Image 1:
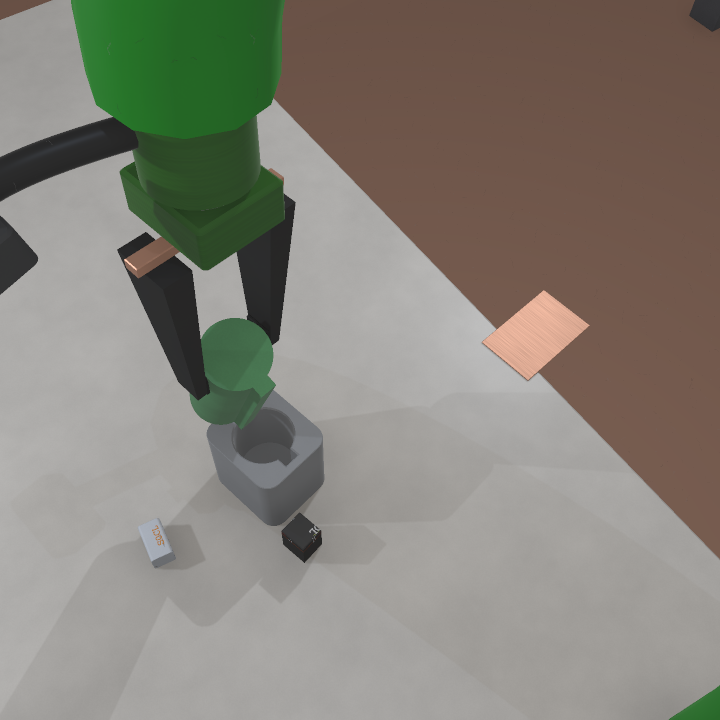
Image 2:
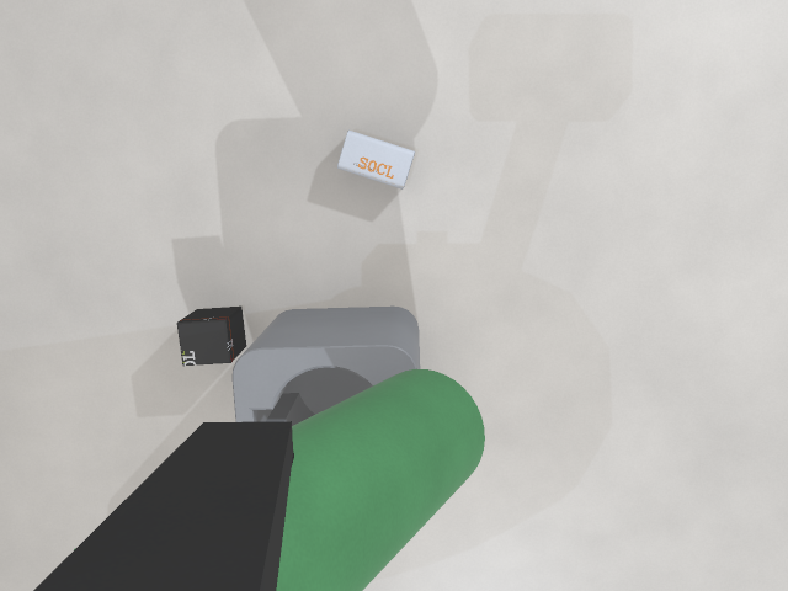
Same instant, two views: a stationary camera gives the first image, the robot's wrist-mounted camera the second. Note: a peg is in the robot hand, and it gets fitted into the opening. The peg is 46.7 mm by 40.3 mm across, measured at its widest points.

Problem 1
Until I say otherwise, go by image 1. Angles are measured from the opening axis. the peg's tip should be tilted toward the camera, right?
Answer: yes

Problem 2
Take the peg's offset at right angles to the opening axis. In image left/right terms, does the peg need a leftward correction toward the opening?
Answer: No

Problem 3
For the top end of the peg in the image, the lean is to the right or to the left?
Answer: right

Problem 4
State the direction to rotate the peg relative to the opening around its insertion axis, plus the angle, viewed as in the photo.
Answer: counterclockwise, 2°

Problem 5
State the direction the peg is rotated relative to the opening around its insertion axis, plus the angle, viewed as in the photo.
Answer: clockwise, 2°

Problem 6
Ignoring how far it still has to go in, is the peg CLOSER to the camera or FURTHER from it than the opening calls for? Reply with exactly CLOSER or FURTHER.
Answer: FURTHER
